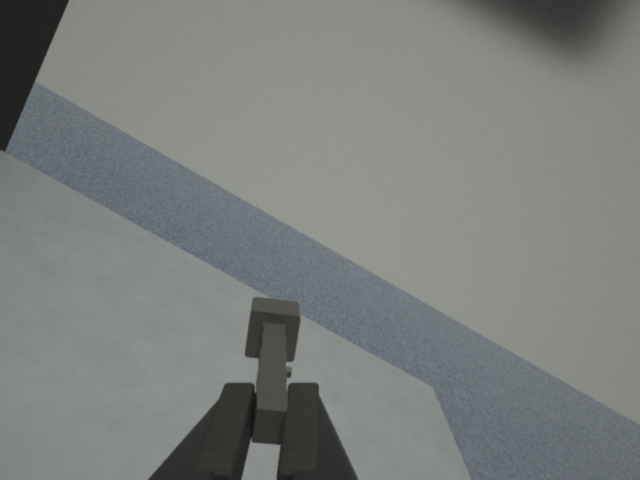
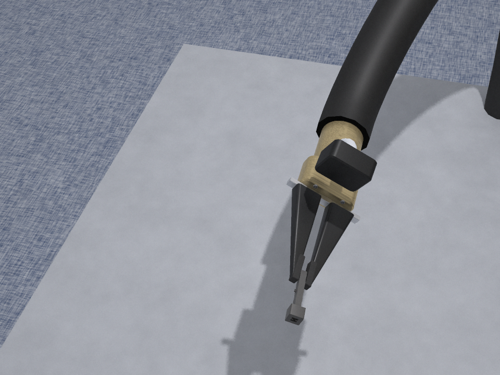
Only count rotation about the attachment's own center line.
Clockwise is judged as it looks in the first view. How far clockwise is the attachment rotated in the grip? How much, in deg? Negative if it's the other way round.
+9

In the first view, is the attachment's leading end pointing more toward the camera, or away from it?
Away
